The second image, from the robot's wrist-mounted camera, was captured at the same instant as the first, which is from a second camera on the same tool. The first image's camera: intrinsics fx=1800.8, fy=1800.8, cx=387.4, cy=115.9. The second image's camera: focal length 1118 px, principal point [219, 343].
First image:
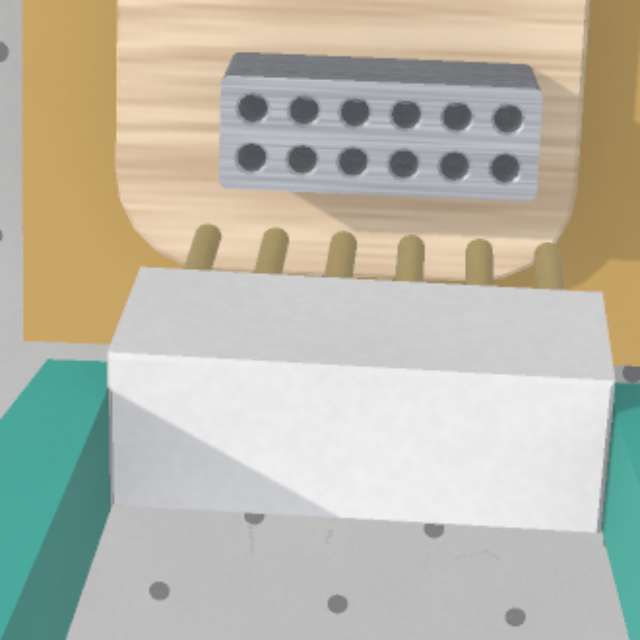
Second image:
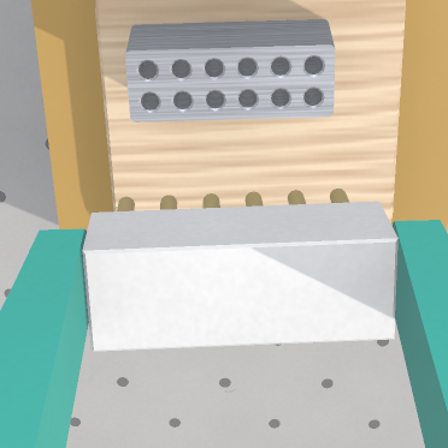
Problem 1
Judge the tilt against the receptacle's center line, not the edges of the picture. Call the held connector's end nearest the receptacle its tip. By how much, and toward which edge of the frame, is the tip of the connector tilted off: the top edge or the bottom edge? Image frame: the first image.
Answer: 9° toward the top edge
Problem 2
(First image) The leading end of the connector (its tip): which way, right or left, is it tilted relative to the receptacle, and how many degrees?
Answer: Right, 2°
